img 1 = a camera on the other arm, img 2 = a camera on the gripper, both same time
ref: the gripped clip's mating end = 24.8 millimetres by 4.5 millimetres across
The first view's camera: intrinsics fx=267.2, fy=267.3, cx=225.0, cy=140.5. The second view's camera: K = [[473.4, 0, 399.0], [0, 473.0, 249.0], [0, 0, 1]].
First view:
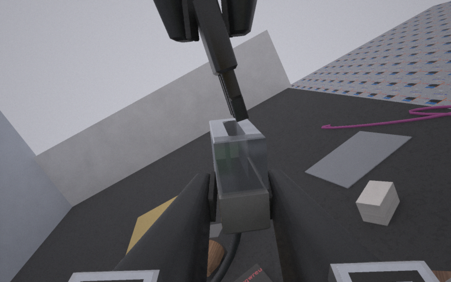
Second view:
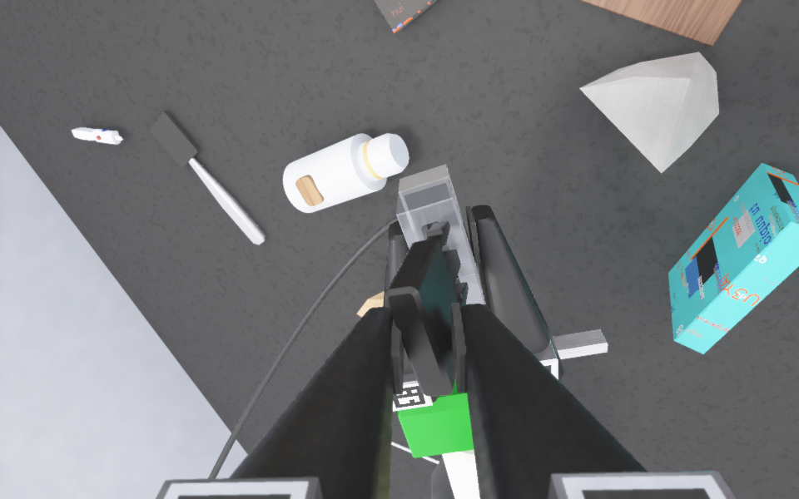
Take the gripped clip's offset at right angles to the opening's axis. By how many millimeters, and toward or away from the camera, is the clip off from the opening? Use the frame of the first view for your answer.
2.9 mm away from the camera.
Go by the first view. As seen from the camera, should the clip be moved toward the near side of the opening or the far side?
near
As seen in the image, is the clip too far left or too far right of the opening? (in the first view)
Too far right
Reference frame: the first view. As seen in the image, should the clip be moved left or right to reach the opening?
Left
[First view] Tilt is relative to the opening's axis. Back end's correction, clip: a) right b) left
a
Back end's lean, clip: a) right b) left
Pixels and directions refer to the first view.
b
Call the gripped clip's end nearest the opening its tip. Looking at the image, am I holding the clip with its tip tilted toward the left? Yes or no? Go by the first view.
No
